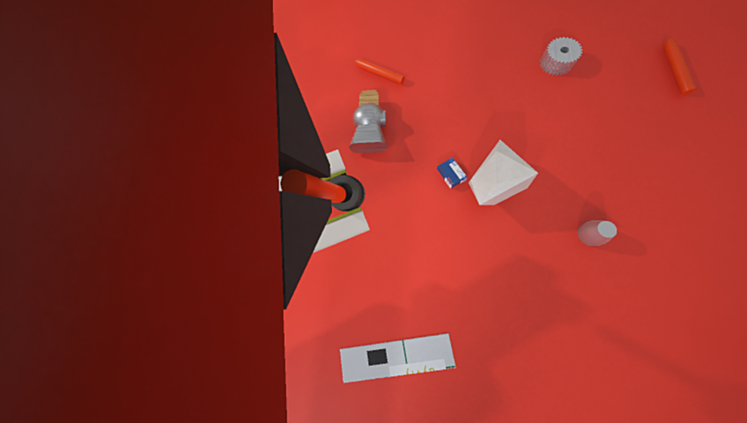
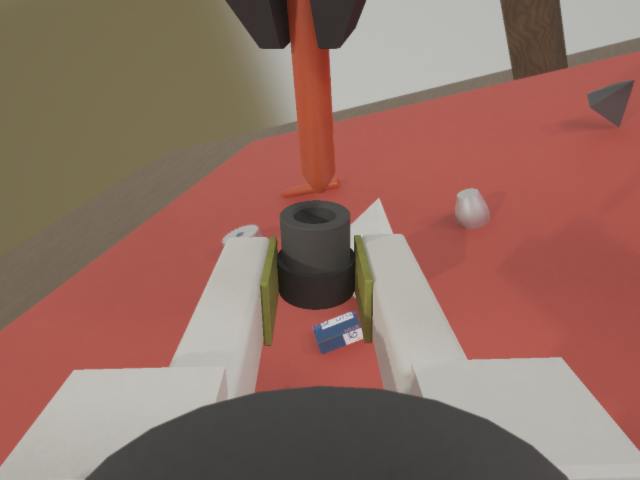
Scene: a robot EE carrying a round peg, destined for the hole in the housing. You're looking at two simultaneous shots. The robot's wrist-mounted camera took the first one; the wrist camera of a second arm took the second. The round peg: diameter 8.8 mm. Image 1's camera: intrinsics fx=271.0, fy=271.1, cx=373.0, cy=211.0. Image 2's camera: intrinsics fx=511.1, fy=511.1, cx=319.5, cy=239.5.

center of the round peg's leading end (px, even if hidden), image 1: (339, 194)
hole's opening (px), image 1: (342, 192)
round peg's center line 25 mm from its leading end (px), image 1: (326, 191)
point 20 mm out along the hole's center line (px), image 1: (335, 190)
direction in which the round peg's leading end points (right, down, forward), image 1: [0.11, 0.00, 0.99]
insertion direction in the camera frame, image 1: [0.05, -0.03, 1.00]
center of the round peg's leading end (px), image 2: (319, 191)
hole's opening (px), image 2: (315, 213)
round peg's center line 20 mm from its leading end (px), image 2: (314, 117)
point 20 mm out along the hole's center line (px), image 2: (313, 142)
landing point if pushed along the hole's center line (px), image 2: (320, 214)
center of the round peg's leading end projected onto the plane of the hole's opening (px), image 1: (342, 195)
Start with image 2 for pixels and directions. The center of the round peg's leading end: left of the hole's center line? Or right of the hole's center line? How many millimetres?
right, 1.5 mm
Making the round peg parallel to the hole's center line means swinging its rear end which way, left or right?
right
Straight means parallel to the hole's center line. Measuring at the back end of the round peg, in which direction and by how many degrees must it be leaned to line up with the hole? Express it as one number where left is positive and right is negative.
-3°
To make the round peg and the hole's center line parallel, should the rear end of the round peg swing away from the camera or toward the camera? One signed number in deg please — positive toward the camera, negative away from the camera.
-3
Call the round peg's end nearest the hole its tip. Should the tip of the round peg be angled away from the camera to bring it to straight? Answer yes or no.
no
